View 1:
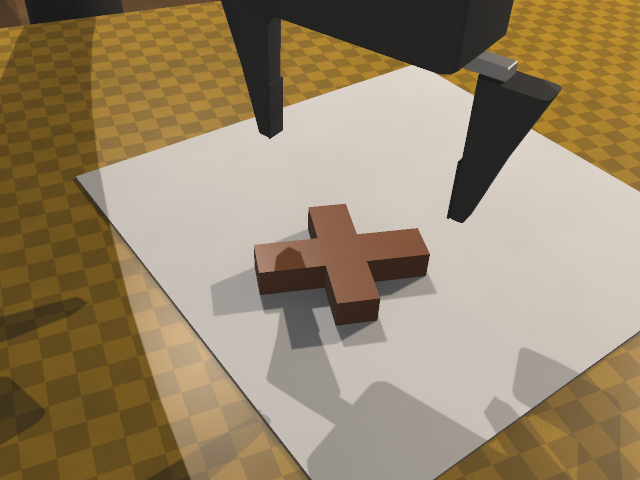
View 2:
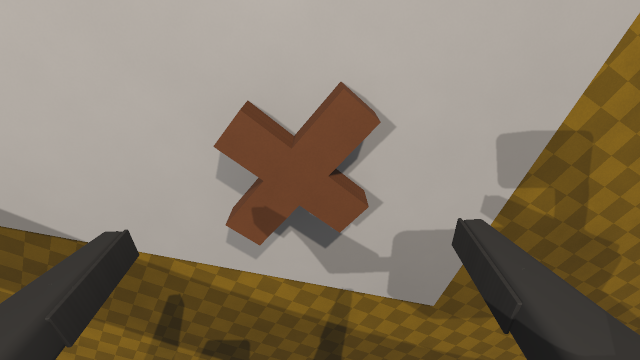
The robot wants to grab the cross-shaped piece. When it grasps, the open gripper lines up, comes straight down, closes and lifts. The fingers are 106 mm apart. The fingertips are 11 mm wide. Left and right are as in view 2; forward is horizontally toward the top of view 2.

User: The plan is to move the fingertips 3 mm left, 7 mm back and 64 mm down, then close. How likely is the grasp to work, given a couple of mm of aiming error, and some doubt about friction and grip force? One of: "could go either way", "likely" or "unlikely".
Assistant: likely

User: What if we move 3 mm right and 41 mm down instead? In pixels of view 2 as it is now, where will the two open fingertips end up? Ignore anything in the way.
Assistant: (190, 181) and (424, 173)

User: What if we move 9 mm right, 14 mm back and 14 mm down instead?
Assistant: (186, 246) and (454, 237)

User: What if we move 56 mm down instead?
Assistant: (195, 166) and (408, 159)
